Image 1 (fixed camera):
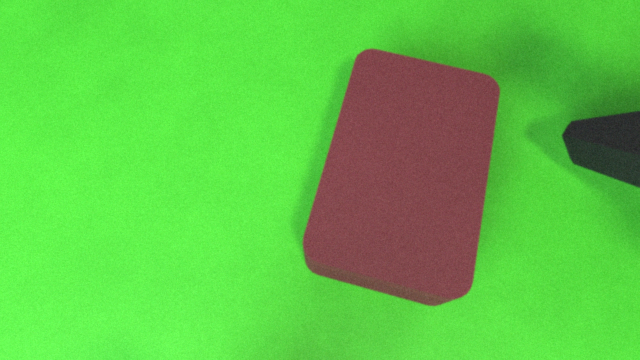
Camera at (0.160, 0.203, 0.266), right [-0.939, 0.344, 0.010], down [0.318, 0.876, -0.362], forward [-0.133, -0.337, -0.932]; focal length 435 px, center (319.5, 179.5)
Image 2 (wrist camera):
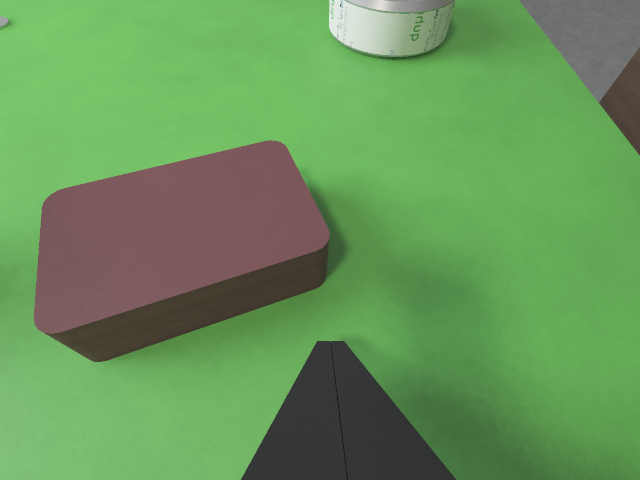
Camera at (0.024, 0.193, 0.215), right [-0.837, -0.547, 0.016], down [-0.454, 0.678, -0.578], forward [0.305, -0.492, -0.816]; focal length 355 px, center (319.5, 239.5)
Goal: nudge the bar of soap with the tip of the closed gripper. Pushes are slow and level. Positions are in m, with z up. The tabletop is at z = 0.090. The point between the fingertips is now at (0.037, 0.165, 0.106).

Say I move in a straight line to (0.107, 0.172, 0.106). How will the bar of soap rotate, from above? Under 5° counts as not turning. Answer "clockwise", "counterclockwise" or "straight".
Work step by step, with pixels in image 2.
The push goes from (330, 364) to (149, 270).
In image 2, it goes mostly left.
The center of mass is at (193, 239). Projected to the push's height, it's at (191, 235).
The push's line passes below the center of mass.
Pushing left, below the center of mass, turns it clockwise.
Answer: clockwise
